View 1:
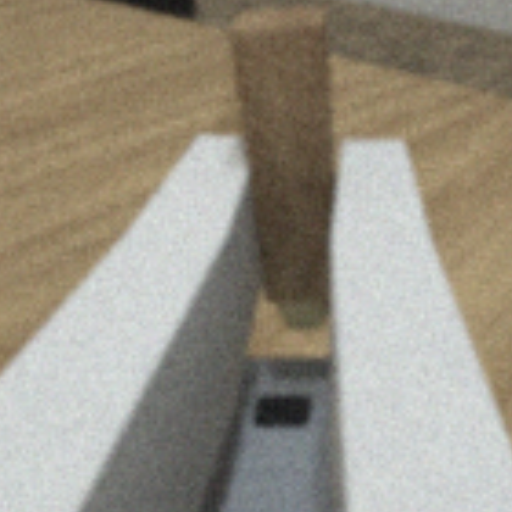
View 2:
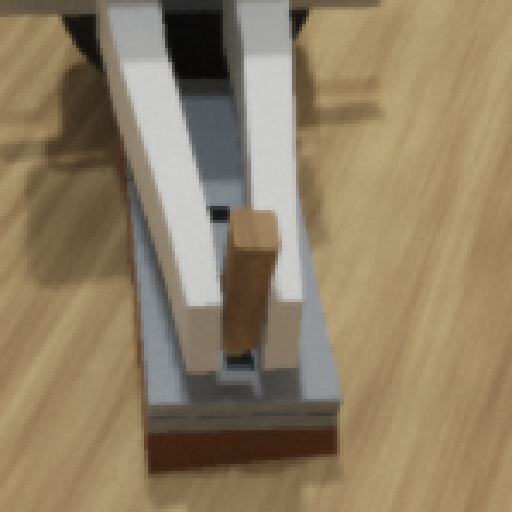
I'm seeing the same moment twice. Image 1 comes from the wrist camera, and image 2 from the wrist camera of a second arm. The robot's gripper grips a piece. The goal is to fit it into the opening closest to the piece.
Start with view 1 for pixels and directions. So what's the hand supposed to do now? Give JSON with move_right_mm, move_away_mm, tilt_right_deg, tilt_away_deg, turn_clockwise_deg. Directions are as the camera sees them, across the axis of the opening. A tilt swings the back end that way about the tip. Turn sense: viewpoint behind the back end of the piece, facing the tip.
{"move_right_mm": -3.1, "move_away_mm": -4.2, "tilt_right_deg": 3, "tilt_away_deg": -2, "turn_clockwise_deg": 0}

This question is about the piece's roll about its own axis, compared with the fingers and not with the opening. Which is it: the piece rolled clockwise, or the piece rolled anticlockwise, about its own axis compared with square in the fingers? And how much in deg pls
Can't tell exactly from this view: somewhere between 12° clockwise and 18° anticlockwise. I'd look again from closer, or from another side.
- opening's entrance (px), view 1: (283, 411)
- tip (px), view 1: (308, 323)
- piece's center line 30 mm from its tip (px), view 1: (282, 52)
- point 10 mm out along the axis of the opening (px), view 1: (278, 330)
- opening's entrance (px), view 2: (239, 360)
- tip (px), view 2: (232, 349)
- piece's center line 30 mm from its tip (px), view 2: (253, 241)
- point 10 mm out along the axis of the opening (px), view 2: (243, 327)
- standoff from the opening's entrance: 8 mm
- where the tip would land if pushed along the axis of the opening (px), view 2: (228, 376)
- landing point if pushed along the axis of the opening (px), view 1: (310, 388)
